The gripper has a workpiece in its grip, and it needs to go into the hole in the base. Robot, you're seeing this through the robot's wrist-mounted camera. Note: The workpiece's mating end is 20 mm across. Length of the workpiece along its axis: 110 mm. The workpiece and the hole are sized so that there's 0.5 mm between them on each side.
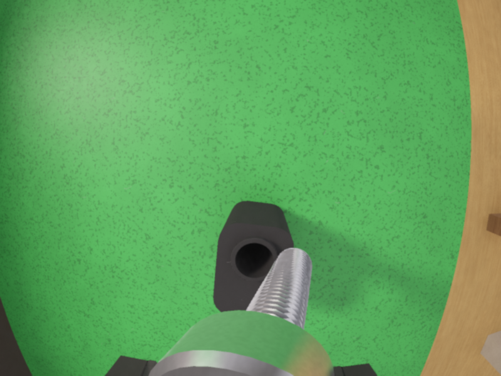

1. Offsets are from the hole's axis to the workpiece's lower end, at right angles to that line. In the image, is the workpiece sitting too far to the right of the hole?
Yes

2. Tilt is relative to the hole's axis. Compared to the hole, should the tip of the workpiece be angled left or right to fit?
Left.

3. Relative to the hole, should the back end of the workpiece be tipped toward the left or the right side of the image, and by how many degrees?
Toward the right side, 11 degrees

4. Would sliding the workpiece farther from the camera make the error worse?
Yes

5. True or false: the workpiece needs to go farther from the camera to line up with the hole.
False

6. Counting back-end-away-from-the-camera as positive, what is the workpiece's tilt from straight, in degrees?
-7 degrees

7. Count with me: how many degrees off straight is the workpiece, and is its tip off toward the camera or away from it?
7 degrees, away from the camera.

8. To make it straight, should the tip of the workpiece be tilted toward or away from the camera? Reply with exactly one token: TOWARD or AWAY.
TOWARD
